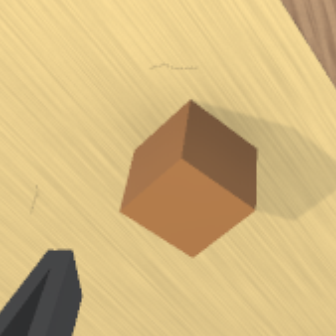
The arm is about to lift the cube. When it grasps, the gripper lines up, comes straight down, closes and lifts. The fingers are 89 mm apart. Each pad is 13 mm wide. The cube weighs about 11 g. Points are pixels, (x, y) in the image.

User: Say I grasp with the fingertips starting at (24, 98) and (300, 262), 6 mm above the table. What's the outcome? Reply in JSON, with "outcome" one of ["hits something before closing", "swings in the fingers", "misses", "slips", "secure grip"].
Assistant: {"outcome": "secure grip"}
